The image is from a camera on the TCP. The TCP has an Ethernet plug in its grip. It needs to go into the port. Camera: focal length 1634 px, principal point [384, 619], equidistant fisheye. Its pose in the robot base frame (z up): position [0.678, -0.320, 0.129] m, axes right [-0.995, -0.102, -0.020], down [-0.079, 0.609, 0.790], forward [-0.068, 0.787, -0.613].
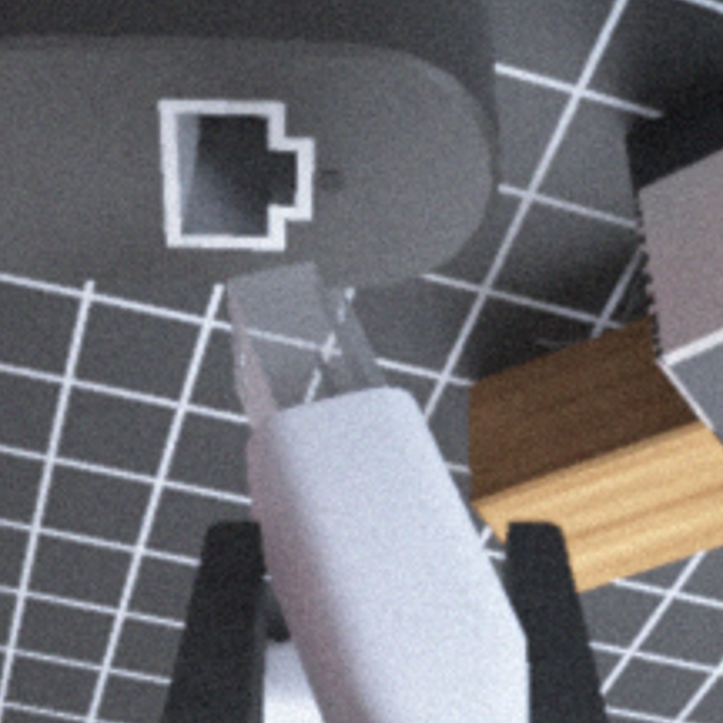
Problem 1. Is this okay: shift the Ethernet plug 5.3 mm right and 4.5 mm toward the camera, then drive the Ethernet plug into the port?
Not yet. That move goes the wrong way. Swing the Ethernet plug's rear end 20° left, pivoting on its tip. Twist it 2° clockwise, as seen from its rear end. Shift the Ethernet plug 5.3 mm left and 4.5 mm toward the camera. Then guide it straight in.
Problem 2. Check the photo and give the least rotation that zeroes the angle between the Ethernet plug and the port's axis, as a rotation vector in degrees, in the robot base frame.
[1, 20, 0]
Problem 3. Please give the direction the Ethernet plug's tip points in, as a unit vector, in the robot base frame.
[0.34, -0.01, -0.94]
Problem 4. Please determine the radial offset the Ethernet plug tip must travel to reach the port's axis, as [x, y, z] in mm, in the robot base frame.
[5.0, -4.8, 0.0]
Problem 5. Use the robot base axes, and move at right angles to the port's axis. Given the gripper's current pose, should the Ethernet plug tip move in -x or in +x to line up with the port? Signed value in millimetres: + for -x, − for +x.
-5.0
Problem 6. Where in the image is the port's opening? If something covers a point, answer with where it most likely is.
[223, 176]
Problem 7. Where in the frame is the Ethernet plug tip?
[272, 323]
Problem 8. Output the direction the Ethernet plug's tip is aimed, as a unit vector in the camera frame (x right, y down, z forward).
[-0.31, -0.78, 0.55]
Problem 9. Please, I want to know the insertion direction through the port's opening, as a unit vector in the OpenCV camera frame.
[0.02, -0.79, 0.61]
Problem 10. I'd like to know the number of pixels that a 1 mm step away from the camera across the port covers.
10.0
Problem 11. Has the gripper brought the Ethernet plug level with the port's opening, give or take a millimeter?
No
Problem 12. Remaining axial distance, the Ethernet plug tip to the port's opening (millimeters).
11.6 mm
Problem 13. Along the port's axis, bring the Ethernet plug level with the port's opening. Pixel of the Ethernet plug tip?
[282, 228]
